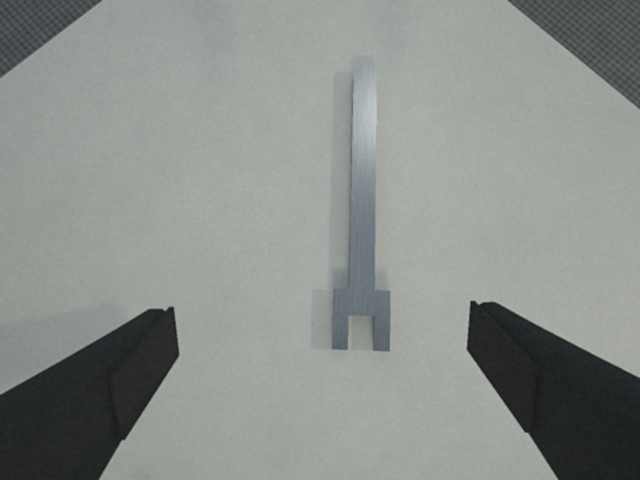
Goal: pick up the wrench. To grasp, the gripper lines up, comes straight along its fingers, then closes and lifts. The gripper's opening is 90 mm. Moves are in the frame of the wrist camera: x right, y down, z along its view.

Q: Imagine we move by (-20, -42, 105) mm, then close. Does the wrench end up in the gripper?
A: No.

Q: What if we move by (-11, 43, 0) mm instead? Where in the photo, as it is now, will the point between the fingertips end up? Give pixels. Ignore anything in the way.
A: (286, 466)

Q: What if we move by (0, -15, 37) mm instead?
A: (321, 271)

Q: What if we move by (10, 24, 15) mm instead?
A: (351, 387)

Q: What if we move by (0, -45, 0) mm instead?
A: (322, 181)

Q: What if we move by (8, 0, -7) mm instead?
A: (349, 333)

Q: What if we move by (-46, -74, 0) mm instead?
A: (173, 88)

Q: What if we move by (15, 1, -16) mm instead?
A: (377, 344)

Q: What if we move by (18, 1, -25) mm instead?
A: (396, 354)
